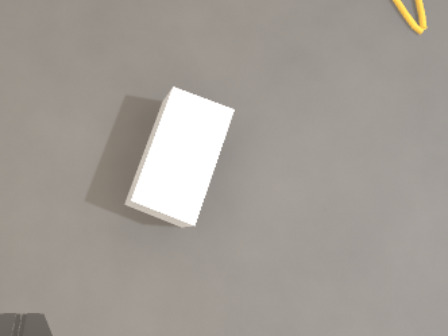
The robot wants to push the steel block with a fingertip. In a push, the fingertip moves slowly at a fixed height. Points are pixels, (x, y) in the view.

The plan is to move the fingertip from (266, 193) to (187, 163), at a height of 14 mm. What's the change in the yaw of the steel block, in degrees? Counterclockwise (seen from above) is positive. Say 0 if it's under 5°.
0
